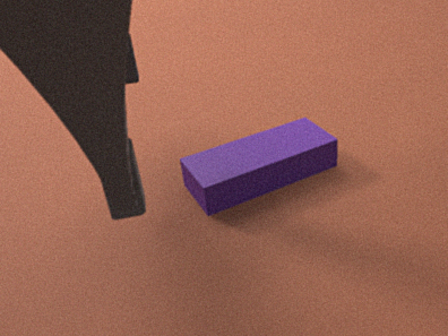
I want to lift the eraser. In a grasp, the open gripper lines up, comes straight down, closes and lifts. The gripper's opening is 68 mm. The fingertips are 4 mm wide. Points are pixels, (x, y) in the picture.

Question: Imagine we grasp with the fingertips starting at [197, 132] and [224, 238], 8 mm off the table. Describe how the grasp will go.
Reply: It's held firmly, and lifts cleanly.
